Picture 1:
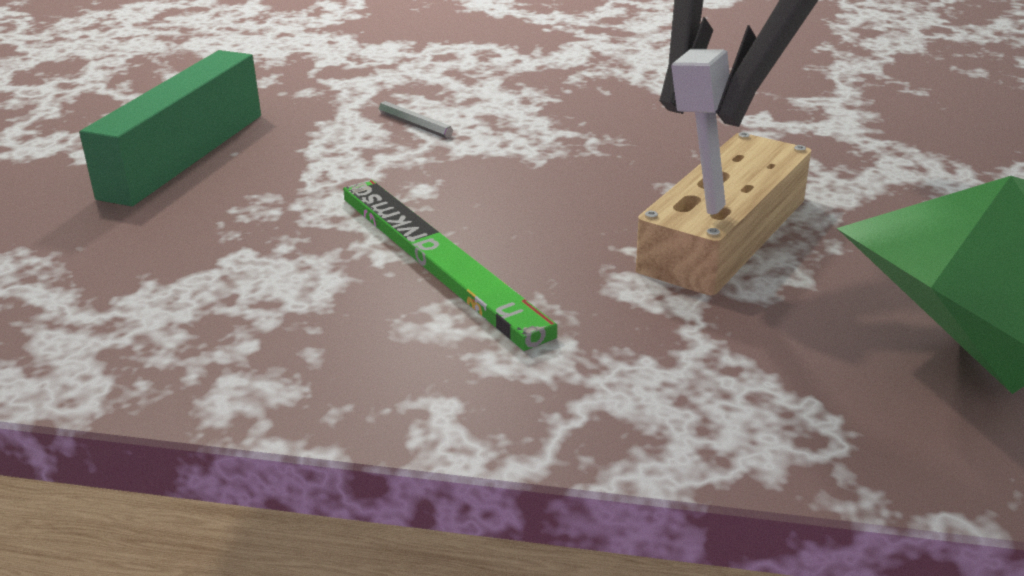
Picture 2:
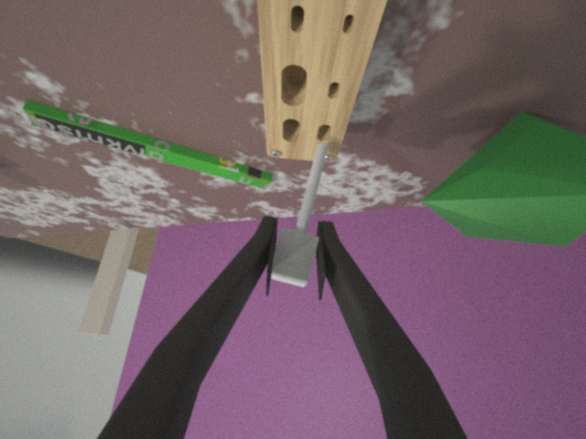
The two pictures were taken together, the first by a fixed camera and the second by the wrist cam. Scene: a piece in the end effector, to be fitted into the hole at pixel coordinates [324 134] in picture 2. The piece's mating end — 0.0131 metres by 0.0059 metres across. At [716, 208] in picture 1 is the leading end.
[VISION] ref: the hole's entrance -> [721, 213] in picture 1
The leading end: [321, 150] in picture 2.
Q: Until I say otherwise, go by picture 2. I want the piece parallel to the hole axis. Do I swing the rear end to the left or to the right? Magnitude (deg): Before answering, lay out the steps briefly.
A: Leading end at [321, 150]
50 mm back along its center line: [300, 233]
If it were straight, that would be at [318, 234]
The difference has a component of 17.8 px to the left
At about 1.99 px/mm, that's 17.8 / 1.99 = 8.9 mm
Its rear end leans asin(8.9 / 50) = 10° that way, so its leading end points to the right
Answer: Right, 10°
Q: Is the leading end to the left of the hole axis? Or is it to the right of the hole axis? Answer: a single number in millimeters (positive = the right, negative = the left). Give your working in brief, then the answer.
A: Leading end at [321, 150], hole at [324, 134]
Gap along the axis ≈ 5.7 mm
Pushed straight in, it lands at [322, 141]
Its miss has a component of 1.7 px to the left
Scale that way ≈ 1.8 px/mm
Offset = 1.7 / 1.8 = 0.9 mm
Answer: -0.9
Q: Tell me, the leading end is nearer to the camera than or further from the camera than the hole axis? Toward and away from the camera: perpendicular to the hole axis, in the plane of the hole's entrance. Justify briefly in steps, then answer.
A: Picture 2: leading end at [321, 150], hole at [324, 134]
Picture 1: leading end at [716, 208], hole at [721, 213]
Let g be the gap along the axis, d the offset away from picture 2's camera, and s the offset to the right in picture 2
s ≈ -0.9 mm
In picture 2 it looks 8.7 mm out along the axis: 0.78 g + 0.62 d = 8.7
In picture 1 it looks 2.1 mm out along the axis: 0.89 g - 0.44 d - 0.12 s = 2.1
Solving: g = 5.7 mm, d = 6.9 mm
Answer: Further
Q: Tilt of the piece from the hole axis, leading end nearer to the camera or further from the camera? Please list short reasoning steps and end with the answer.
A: Leading end at [321, 150]
50 mm back along its center line: [300, 233]
If it were straight, that would be at [318, 234]
The difference has a component of 1.3 px further from the camera
At about 0.67 px/mm, that's 1.3 / 0.67 = 1.9 mm
Its rear end leans asin(1.9 / 50) = 2° that way, so its leading end points nearer to the camera
Answer: Nearer
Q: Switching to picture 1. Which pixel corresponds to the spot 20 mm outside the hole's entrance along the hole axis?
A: [725, 175]
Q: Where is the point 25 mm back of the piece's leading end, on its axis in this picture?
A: [710, 159]
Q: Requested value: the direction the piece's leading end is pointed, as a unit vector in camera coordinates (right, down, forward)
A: [0.19, 0.86, 0.48]
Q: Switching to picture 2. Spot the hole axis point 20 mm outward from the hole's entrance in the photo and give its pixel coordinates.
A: [323, 165]
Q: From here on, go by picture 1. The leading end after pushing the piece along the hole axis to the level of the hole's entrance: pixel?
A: [715, 218]
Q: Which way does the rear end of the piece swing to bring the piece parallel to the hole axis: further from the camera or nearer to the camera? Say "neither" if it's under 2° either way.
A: neither
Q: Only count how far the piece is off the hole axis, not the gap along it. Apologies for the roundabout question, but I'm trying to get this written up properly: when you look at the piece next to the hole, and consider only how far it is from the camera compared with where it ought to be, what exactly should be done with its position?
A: Move it farther from the camera
